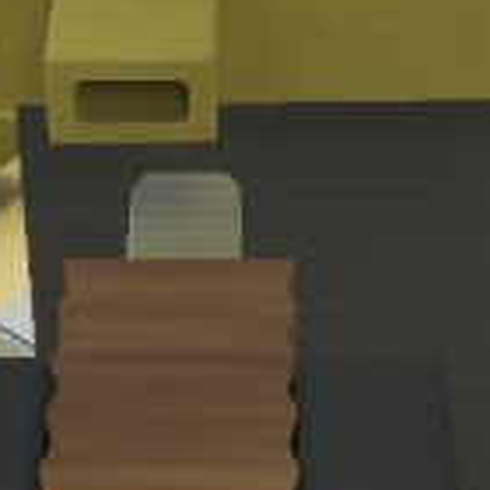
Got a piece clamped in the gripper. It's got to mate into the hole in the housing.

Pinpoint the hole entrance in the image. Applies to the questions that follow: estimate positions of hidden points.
[130, 101]

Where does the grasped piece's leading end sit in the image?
[187, 185]

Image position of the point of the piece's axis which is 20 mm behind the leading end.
[179, 363]

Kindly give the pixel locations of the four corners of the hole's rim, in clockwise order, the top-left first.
[71, 81], [188, 79], [189, 122], [74, 123]

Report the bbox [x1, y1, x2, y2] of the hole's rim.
[71, 79, 189, 123]

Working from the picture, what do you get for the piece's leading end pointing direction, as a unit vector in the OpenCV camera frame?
[0.01, -0.58, 0.81]

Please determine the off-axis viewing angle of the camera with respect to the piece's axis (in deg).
41 degrees

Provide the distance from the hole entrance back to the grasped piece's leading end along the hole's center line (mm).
3.7 mm

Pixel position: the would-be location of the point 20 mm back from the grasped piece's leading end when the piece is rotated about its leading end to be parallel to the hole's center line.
[183, 341]

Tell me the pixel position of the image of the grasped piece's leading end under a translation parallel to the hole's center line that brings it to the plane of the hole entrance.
[188, 160]

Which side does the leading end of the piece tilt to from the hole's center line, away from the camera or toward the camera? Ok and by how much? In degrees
toward, 6 degrees

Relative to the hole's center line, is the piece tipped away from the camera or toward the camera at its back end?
away

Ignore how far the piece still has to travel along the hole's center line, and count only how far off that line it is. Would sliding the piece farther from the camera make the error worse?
Yes

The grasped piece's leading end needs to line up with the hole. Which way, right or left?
left

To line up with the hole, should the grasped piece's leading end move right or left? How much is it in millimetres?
left, 5.1 mm

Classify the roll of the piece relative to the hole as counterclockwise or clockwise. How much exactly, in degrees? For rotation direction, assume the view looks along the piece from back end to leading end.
0 degrees
